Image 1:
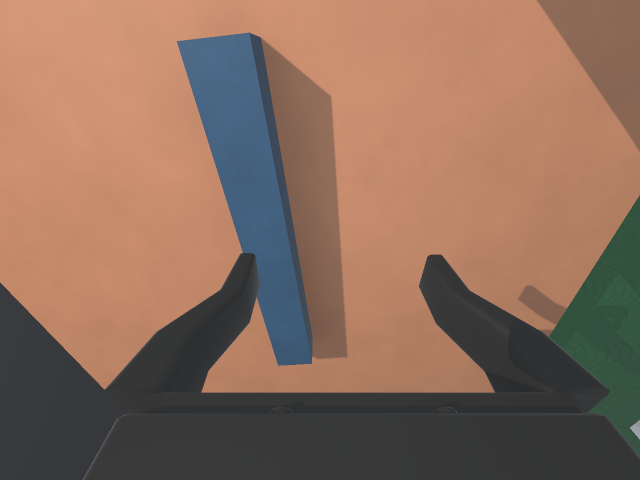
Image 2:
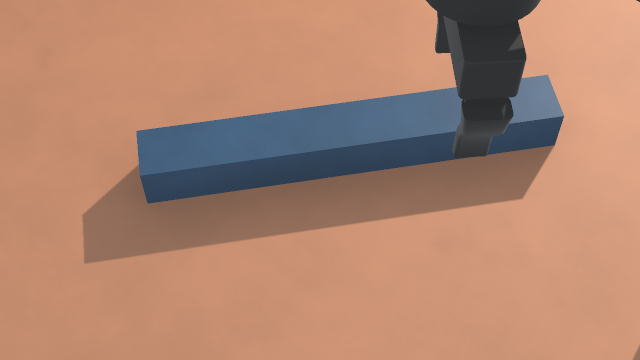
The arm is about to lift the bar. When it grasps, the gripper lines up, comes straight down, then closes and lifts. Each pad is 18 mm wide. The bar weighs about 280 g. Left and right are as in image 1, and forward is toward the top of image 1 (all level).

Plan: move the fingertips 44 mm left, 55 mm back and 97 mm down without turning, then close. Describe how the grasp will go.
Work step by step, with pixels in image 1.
Open fingertips: (234, 246) and (317, 246)
Their height above the table: 12 mm
Way in: clear.
The fingers overlap it by 20 mm from their tips.
Width at the pads: 36 mm
Once gripped, the pads press on it about 5° from head-on.
Weight: about 280 g
Center of mass: (272, 249), 1 mm horizontally from the middle of where it's gripped
The pads can hold that.
Answer: It's held firmly, and lifts cleanly.

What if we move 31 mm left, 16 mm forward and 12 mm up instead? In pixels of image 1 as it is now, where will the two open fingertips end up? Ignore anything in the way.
(153, 256) and (353, 258)

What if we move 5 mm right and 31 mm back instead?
(277, 321) and (419, 322)
